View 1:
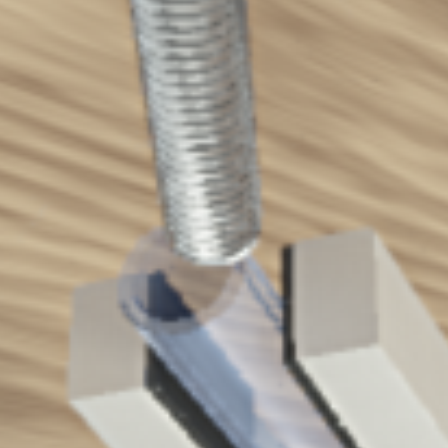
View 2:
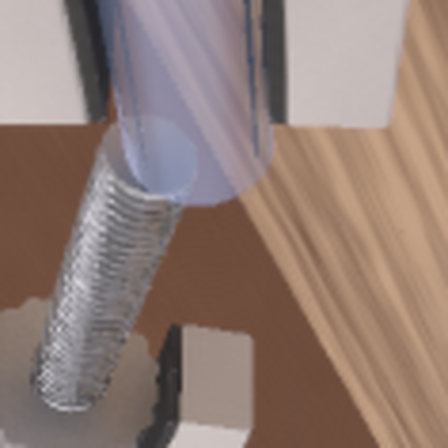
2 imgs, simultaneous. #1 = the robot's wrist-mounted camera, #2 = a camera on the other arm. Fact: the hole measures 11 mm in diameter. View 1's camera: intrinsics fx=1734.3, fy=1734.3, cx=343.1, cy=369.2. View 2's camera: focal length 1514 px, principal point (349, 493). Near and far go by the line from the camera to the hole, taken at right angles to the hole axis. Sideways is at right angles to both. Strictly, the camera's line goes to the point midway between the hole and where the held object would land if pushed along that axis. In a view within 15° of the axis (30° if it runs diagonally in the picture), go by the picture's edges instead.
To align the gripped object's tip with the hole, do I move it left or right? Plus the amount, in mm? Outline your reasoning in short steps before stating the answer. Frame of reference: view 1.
Leading end at (213, 227), hole at (181, 274)
Gap along the axis ≈ 4.1 mm
Pushed straight in, it lands at (228, 248)
Its miss has a component of 53.0 px right
Scale that way ≈ 9.91 px/mm
Offset = 53.0 / 9.91 = 5.3 mm
Answer: 5.3 mm left
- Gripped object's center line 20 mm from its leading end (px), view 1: (198, 95)
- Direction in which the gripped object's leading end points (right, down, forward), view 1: [0.00, 0.52, 0.85]
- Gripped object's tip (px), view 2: (150, 154)
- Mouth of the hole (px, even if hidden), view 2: (199, 144)
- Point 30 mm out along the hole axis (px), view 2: (218, 311)
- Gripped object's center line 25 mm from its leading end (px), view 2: (104, 279)
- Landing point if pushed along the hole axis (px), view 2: (146, 127)
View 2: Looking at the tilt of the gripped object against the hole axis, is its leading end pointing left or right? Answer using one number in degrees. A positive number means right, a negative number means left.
17
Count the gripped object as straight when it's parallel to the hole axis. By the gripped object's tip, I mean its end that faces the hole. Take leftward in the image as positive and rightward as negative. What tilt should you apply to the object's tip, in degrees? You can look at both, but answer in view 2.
17°
